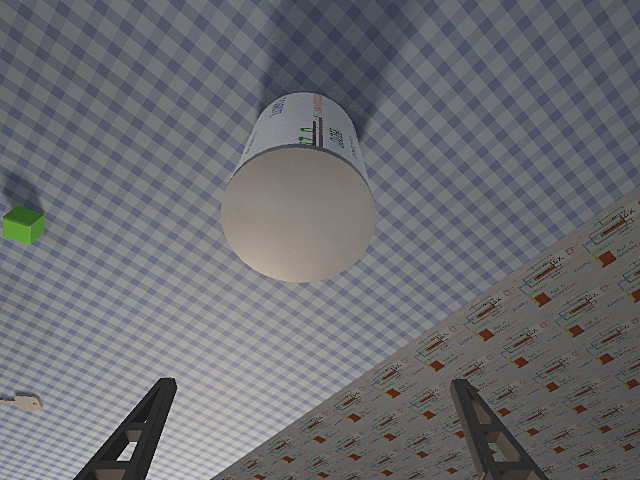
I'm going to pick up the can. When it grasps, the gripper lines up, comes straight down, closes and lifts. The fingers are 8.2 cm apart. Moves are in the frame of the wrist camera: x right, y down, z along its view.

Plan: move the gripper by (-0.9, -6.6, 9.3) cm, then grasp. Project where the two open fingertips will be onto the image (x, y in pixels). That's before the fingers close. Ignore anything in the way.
(223, 196) and (375, 198)

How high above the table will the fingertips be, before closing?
8.2 cm

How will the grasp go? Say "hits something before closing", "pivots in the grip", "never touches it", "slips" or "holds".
holds
